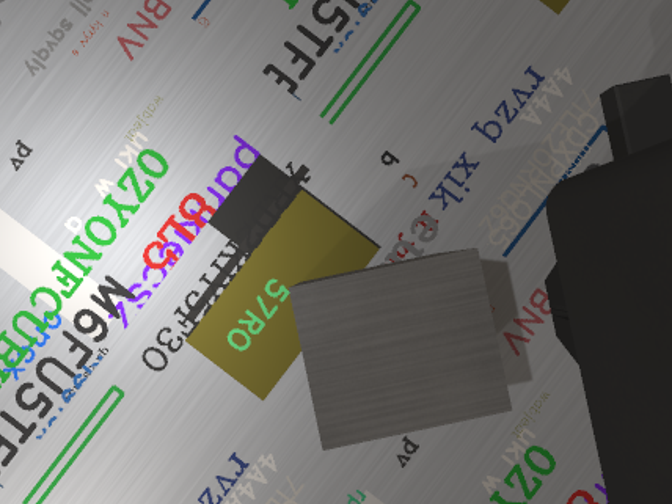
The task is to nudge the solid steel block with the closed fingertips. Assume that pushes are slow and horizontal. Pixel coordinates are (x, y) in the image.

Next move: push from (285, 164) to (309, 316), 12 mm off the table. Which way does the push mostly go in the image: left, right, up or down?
down

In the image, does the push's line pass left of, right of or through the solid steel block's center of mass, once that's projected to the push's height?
Left of it

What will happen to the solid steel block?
It slides, and turns counterclockwise by about 45° (seen from above).
